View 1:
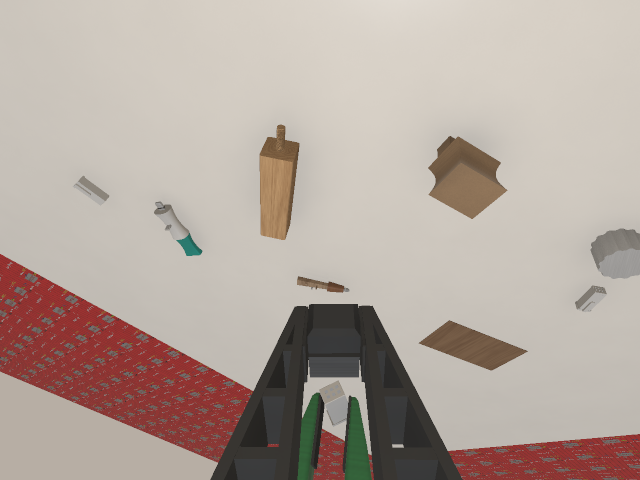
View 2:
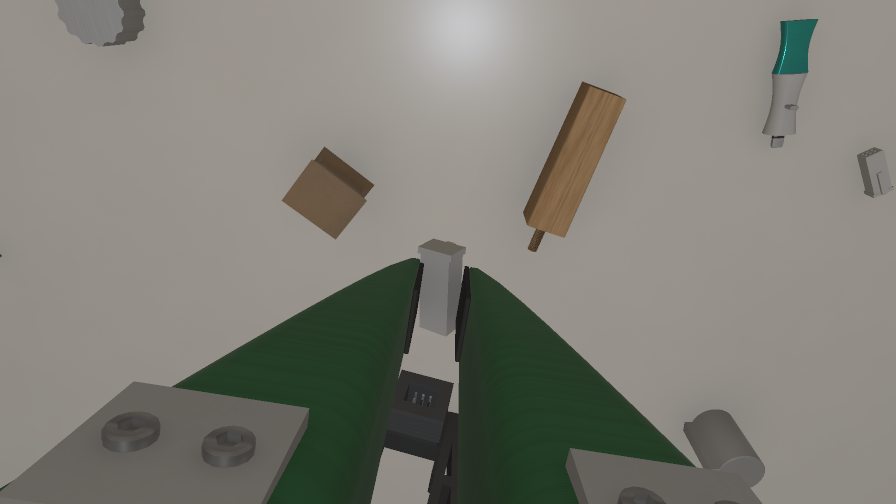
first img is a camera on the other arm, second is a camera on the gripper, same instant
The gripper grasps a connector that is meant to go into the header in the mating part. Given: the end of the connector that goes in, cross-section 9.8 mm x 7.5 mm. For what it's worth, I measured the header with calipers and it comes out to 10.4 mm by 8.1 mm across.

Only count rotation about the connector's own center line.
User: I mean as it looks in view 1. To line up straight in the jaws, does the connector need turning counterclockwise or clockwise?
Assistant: clockwise
